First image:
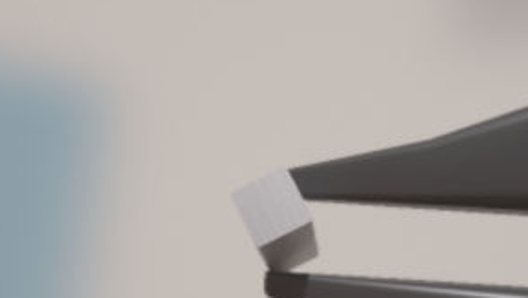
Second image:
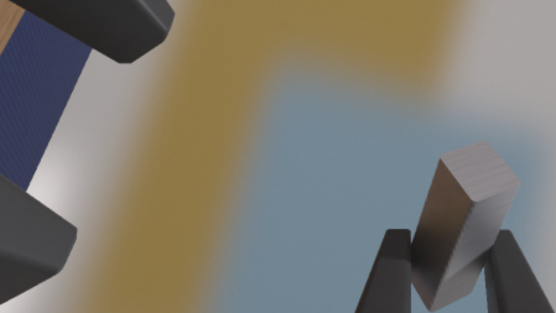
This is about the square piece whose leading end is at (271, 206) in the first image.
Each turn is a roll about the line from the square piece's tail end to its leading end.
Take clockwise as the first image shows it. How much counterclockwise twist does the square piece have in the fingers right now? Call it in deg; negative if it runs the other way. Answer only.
31

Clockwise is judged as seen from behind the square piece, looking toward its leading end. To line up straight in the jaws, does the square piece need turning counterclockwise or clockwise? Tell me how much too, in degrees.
counterclockwise, 31°

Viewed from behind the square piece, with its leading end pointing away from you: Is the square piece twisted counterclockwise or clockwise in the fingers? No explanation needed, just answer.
clockwise

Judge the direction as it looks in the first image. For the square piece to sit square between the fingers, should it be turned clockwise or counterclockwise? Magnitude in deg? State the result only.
clockwise, 31°
